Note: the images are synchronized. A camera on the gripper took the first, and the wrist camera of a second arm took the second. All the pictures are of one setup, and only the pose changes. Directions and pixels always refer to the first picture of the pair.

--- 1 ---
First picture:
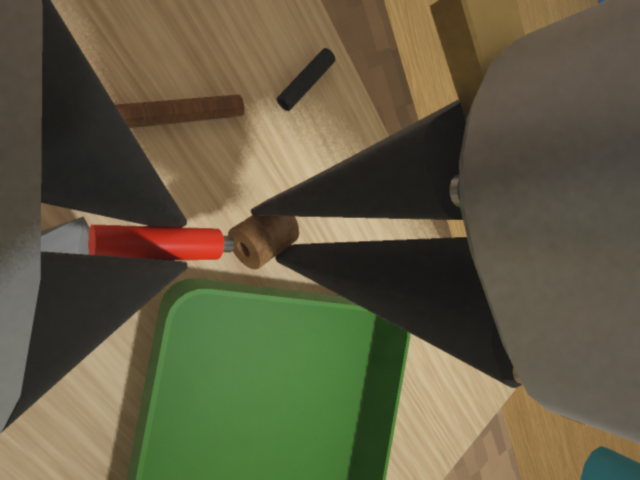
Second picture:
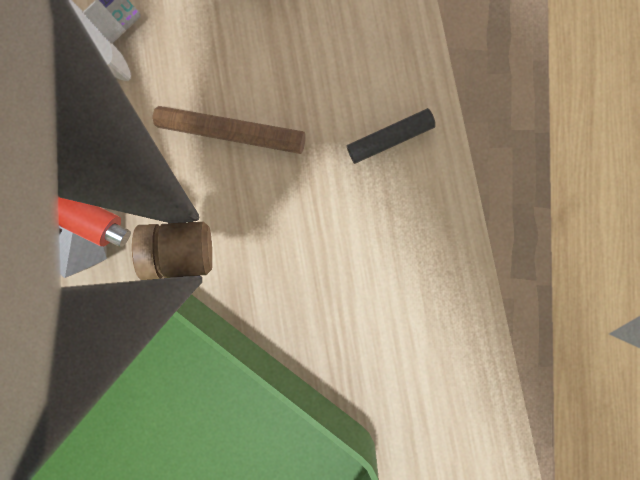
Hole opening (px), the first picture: (243, 249)
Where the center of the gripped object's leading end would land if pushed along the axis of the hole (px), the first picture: (238, 238)
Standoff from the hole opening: 4 mm

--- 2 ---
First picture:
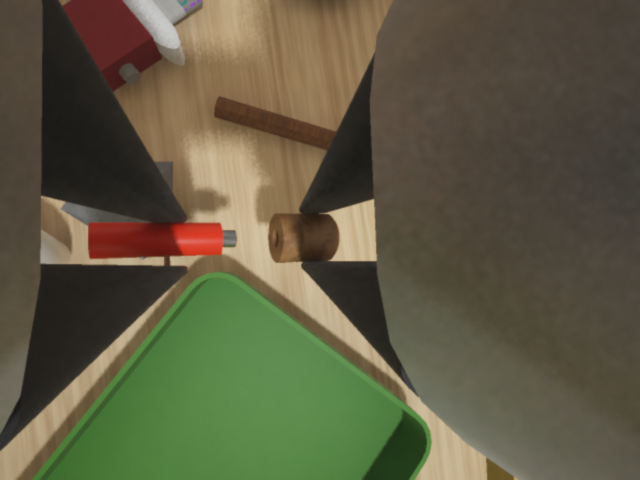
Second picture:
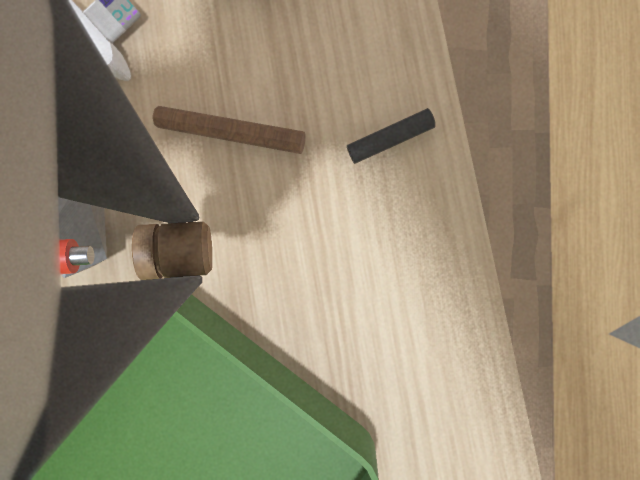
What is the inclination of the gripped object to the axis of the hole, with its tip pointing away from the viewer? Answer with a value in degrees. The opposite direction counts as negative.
0
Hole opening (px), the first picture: (275, 238)
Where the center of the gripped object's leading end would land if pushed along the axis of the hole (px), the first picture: (275, 237)
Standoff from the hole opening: 16 mm
